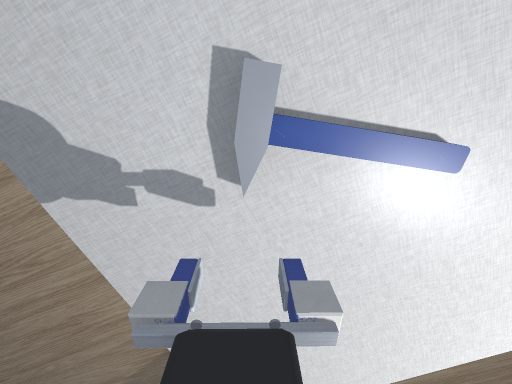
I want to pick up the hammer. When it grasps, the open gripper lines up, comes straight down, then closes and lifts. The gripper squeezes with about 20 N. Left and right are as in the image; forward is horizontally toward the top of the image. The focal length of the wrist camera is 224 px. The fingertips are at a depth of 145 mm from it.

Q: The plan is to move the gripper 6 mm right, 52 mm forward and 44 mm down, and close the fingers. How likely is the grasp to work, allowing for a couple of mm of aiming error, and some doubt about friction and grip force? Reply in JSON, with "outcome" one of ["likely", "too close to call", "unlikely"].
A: {"outcome": "too close to call"}

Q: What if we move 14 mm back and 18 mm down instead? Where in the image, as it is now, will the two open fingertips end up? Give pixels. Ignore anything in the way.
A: (209, 266) and (275, 266)

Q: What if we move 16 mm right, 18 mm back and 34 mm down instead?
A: (233, 256) and (292, 255)

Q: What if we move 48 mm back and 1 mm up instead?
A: (208, 321) and (276, 320)

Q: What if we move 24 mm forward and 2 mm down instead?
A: (200, 233) and (279, 233)

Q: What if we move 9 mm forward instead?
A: (201, 256) and (279, 256)

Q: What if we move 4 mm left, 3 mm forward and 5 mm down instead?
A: (197, 258) and (271, 258)

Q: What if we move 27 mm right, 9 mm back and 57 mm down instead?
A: (247, 231) and (301, 231)

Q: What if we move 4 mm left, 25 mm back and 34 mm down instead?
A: (208, 263) and (267, 263)
